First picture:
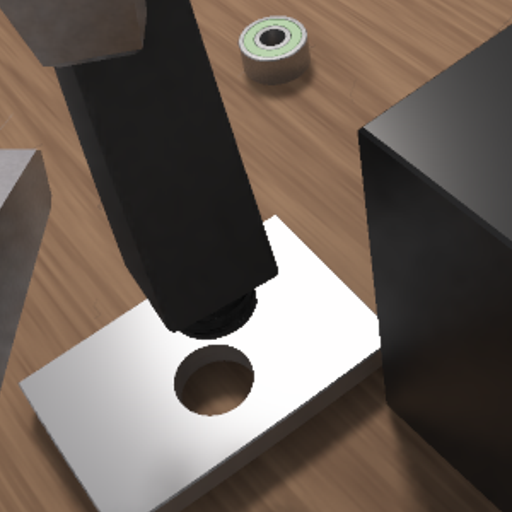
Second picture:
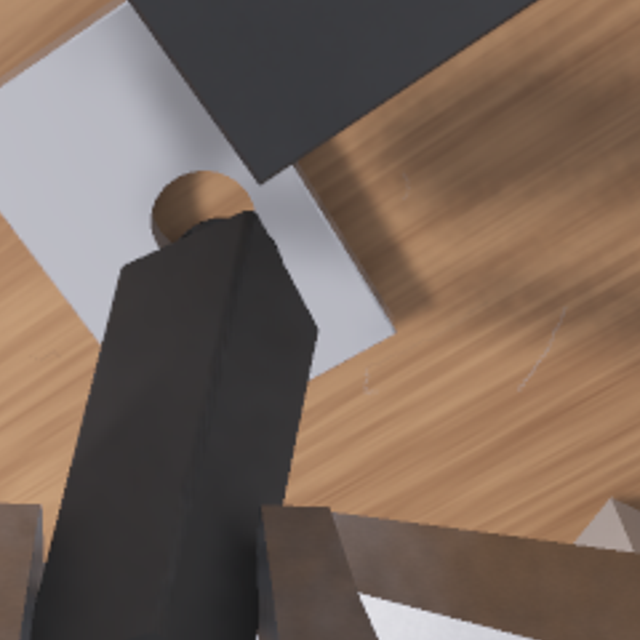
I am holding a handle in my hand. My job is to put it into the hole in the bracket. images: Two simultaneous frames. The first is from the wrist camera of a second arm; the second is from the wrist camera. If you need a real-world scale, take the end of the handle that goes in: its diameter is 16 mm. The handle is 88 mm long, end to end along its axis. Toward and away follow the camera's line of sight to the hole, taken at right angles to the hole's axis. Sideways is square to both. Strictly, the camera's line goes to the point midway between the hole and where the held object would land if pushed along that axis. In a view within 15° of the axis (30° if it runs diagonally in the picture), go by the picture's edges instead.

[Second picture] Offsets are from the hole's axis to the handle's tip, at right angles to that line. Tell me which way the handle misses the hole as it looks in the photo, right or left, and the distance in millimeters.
Right, 3.4 millimeters
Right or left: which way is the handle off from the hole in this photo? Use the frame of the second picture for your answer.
It's off to the right.
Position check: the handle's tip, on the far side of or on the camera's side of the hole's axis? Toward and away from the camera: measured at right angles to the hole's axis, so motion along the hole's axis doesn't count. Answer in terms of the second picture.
camera's side
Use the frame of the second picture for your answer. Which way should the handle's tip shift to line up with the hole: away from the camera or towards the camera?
away
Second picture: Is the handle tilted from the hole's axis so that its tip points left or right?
right
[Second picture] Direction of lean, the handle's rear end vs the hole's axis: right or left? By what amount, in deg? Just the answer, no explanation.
left, 7 degrees
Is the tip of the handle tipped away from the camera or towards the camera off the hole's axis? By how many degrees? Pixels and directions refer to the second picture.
towards, 2 degrees
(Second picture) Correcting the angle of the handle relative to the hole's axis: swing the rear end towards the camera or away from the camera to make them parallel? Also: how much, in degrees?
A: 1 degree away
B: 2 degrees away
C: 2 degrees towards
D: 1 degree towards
C
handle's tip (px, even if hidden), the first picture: [214, 306]
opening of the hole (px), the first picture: [213, 379]
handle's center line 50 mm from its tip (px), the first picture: [131, 72]
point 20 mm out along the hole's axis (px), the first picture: [192, 327]
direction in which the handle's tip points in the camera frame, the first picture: [0.14, 0.74, 0.66]
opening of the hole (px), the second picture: [203, 221]
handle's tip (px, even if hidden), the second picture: [227, 266]
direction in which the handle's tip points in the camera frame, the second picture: [0.16, -0.60, 0.78]
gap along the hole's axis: 3.07 cm
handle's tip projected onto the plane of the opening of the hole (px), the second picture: [224, 183]
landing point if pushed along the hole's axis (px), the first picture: [244, 389]
